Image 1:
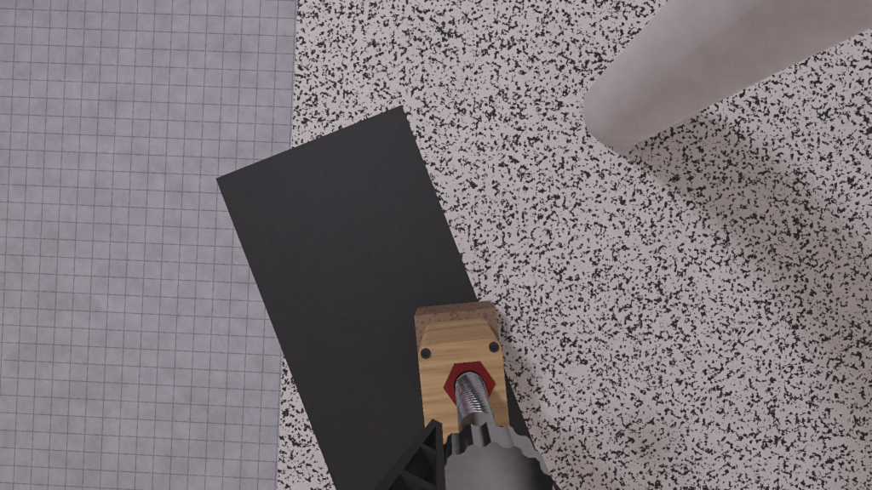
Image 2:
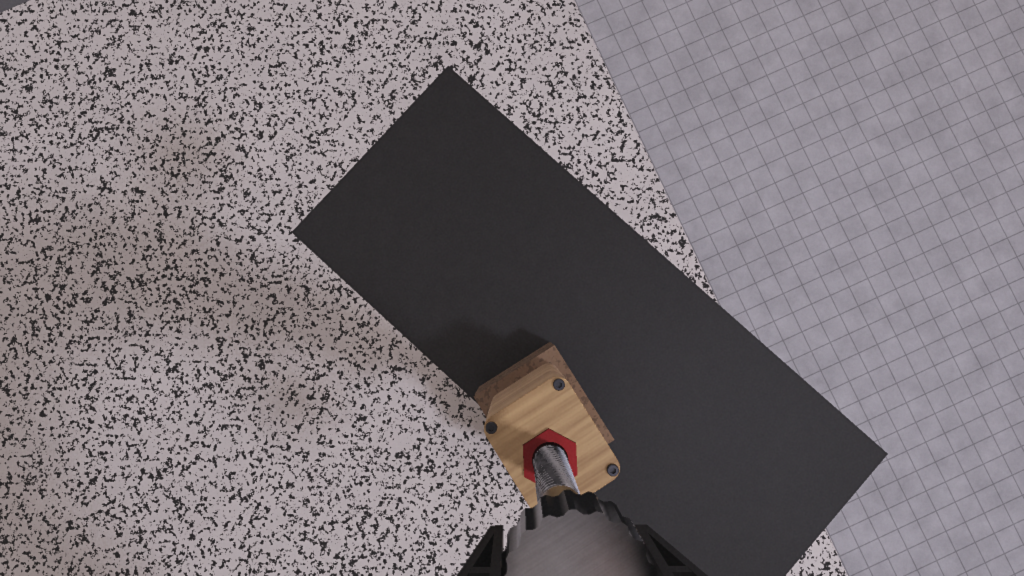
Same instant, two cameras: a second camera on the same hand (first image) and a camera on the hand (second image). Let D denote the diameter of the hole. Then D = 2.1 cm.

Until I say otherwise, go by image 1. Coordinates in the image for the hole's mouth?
[469, 385]

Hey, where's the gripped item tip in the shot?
[469, 386]

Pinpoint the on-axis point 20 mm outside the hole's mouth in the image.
[471, 397]

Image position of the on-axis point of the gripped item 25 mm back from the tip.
[472, 401]

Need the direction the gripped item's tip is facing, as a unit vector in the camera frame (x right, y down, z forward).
[0.01, 0.00, 1.00]

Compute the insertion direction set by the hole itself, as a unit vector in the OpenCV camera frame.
[0.02, 0.00, 1.00]

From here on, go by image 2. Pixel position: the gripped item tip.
[550, 461]

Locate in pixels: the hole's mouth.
[550, 460]

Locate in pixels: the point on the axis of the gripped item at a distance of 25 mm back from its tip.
[553, 477]

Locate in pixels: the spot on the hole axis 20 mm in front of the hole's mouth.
[553, 472]

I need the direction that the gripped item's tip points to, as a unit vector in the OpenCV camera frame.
[0.00, 0.06, 1.00]

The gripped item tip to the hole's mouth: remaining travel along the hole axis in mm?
1.3 mm

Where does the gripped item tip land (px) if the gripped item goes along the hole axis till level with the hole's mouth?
[550, 460]

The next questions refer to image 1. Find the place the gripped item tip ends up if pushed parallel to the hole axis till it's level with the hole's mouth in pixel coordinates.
[469, 385]

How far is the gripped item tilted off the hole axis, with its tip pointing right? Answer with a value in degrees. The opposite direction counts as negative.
0

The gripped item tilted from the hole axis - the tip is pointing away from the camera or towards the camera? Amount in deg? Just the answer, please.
0 degrees

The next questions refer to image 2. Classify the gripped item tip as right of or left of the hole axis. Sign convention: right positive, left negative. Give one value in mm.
-0.1
